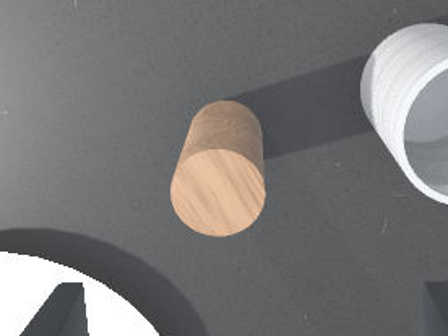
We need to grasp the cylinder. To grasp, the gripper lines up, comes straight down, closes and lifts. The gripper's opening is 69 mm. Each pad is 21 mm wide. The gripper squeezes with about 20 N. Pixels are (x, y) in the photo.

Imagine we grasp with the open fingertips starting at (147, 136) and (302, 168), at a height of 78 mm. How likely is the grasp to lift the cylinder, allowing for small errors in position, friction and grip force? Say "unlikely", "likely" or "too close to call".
too close to call
